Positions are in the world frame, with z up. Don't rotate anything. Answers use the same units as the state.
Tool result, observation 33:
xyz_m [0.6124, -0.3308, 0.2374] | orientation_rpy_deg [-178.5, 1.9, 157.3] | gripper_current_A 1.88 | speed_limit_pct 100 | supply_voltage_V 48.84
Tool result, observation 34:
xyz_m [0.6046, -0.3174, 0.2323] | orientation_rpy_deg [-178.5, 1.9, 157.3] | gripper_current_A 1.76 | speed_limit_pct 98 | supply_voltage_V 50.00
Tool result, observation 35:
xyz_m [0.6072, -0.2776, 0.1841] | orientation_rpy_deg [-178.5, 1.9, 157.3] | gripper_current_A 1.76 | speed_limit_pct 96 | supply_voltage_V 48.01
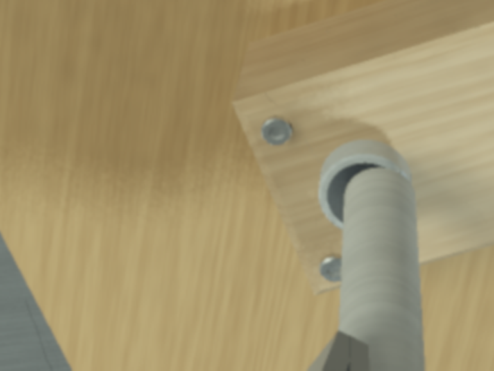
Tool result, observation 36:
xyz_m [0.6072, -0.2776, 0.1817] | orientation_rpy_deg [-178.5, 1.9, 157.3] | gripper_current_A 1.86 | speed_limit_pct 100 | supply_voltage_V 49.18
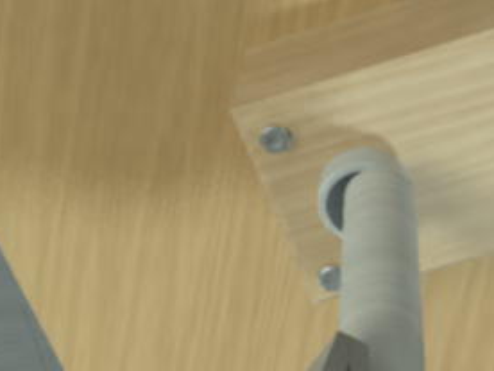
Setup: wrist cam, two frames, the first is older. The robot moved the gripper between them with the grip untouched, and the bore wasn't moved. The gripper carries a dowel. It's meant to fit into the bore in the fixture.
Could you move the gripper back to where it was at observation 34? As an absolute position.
[0.6046, -0.3174, 0.2323]
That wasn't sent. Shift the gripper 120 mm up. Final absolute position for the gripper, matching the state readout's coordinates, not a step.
[0.6072, -0.2776, 0.3017]
